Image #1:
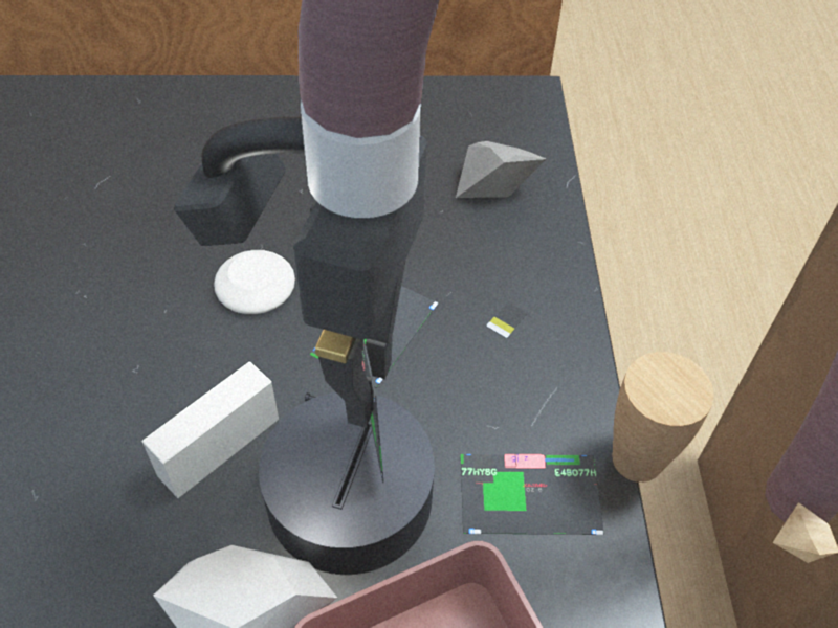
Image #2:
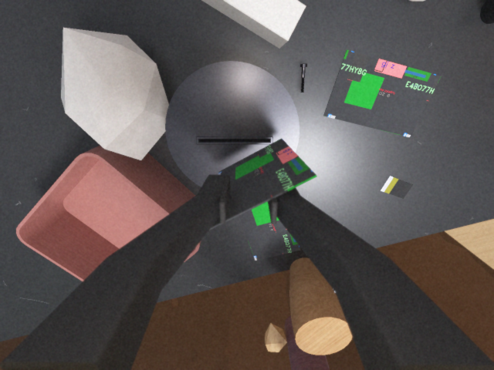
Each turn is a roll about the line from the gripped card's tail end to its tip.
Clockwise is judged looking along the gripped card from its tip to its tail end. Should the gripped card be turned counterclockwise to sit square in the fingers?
Yes
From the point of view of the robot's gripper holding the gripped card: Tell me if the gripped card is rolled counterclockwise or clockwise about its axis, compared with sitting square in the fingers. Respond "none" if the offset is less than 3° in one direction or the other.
Counterclockwise
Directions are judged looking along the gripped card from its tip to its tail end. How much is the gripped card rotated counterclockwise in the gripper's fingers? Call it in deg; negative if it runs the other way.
-28.3
